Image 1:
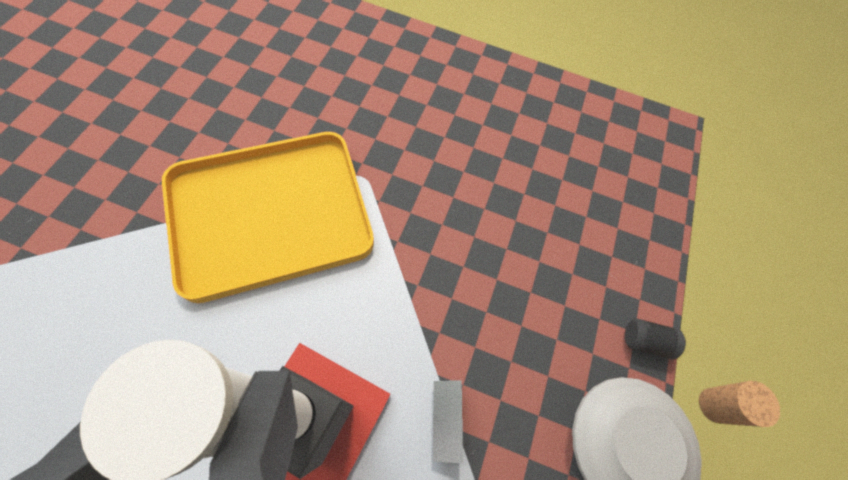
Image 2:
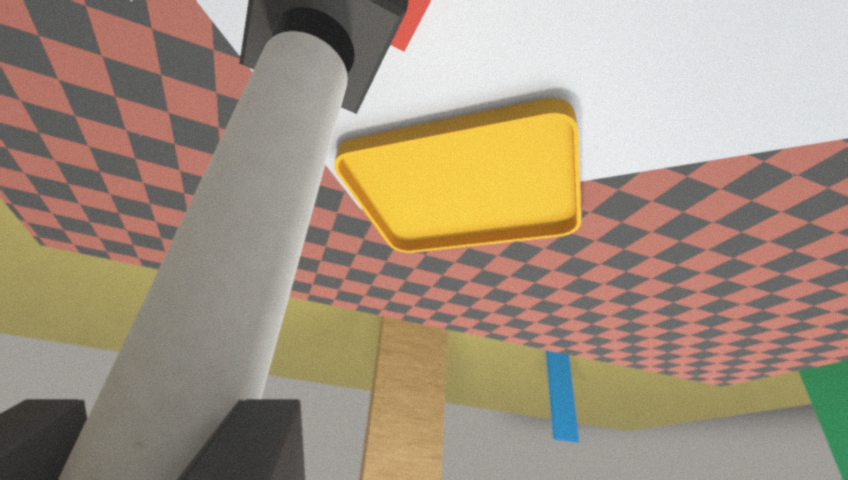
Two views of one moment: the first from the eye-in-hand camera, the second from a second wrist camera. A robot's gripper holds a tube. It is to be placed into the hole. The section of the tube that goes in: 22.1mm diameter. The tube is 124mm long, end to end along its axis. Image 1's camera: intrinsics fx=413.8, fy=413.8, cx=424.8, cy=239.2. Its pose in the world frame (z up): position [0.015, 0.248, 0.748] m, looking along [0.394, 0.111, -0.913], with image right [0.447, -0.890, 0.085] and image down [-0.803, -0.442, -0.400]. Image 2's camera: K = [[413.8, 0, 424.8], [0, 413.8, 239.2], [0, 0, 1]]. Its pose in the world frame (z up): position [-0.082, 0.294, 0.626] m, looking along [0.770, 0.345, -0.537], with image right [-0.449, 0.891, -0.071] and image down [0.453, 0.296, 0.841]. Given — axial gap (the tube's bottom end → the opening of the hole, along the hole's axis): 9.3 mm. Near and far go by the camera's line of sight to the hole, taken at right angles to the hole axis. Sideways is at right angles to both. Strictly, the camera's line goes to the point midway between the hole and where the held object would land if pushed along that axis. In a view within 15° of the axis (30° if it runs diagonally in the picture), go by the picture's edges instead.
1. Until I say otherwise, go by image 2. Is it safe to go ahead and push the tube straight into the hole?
Yes. It's lined up and straight, so guide it straight in.

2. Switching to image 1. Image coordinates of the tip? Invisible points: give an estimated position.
(288, 415)

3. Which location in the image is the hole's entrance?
(292, 415)

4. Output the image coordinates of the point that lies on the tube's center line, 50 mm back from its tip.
(258, 413)

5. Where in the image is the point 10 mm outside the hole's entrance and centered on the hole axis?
(288, 415)

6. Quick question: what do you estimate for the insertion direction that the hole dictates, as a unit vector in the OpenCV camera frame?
[-0.09, 0.40, 0.91]

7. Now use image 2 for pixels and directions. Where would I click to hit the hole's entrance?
(314, 48)

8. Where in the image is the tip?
(306, 69)

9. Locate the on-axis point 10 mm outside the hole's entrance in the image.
(305, 70)

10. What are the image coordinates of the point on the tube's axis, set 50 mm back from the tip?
(250, 223)

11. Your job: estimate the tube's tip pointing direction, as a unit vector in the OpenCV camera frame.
[0.07, -0.84, 0.54]

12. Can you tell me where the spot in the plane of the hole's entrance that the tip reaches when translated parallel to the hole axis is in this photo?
(314, 48)

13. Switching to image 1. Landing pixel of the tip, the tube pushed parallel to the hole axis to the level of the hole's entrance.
(292, 415)
